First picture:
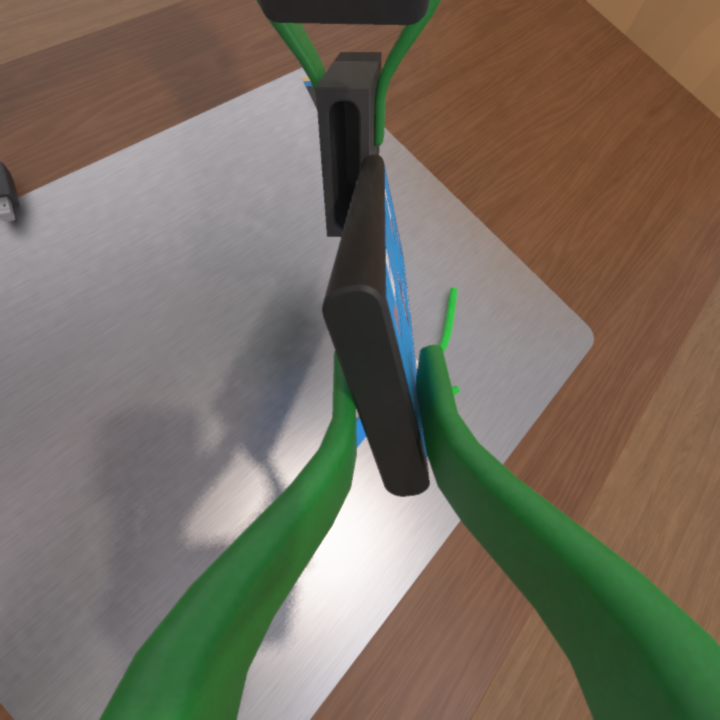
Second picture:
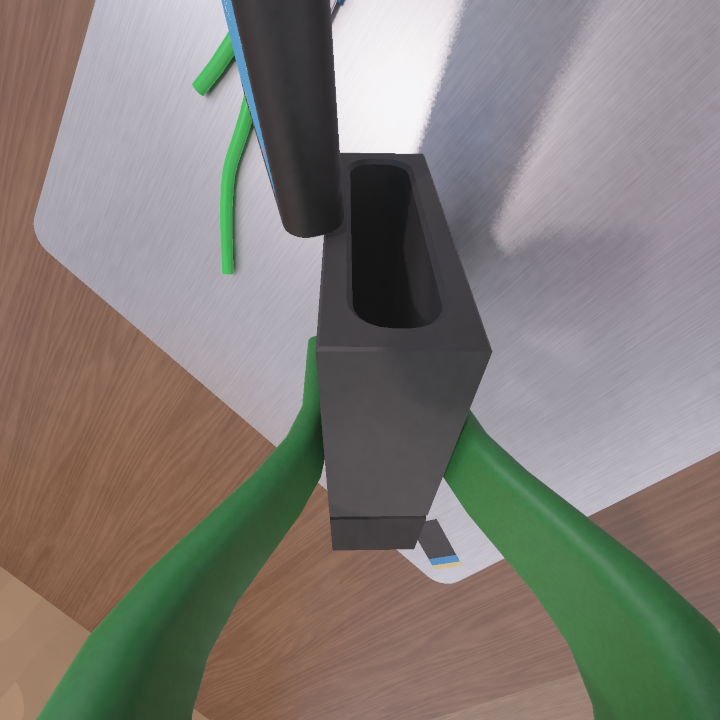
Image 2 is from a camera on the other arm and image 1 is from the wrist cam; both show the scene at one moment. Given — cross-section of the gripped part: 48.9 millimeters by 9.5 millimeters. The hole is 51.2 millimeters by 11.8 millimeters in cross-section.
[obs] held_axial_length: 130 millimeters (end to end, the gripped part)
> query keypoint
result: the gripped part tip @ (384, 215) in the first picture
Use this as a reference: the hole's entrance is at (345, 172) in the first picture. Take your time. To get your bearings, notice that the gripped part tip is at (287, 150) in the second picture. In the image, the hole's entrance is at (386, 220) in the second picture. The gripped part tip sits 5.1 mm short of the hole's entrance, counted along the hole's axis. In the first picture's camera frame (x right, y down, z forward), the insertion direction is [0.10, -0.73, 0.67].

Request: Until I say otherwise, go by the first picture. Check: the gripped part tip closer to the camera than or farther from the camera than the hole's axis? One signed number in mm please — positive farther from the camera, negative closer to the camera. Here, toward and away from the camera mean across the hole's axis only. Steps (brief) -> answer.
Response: The first picture: tip at (384, 215), hole at (345, 172)
The second picture: tip at (287, 150), hole at (386, 220)
Let g be the gap along the axis, d the offset away from the first picture's camera, and s the offset to the right in the first picture
s ≈ 20.1 mm
In the first picture it looks 10.1 mm out along the axis: 0.37 g + 0.92 d - 0.13 s = 10.1
In the second picture it looks 10.8 mm out along the axis: 0.89 g + 0.46 d + 0.04 s = 10.8
Solving: g = 5.2 mm, d = 11.7 mm
=> 11.7
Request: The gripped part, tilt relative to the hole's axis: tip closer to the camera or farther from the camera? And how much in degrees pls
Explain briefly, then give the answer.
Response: If it were straight, the gripped part would be seen about 26° from end-on
It's seen about 14° from end-on
Its rear end leans 26 - 14 = 12° closer to the camera, so its tip points farther from the camera
=> farther, 12 degrees
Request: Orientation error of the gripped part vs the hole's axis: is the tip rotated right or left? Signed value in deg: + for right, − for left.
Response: 0
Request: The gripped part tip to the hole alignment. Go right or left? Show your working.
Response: Tip at (384, 215), hole at (345, 172)
Gap along the axis ≈ 5.1 mm
Pushed straight in, it lands at (384, 210)
Its miss has a component of 45.9 px right
Scale that way ≈ 2.29 px/mm
Offset = 45.9 / 2.29 = 20.0 mm
=> left
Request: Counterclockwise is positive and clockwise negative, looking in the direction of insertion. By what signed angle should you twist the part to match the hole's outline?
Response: -15°
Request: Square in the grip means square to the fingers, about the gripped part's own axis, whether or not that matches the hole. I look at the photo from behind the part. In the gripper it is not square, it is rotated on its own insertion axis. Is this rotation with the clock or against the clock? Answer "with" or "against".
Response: against
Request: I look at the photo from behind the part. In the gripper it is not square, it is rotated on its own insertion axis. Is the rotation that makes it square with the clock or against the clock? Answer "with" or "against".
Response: with
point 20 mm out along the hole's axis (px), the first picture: (339, 192)
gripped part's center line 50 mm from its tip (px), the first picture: (384, 254)
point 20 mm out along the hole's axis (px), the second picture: (398, 71)
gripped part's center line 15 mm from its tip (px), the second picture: (269, 49)
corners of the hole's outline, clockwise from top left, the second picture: (349, 159), (406, 160), (449, 323), (353, 323)
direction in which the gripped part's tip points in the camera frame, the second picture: [0.02, 0.51, 0.86]
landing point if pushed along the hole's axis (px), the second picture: (290, 179)
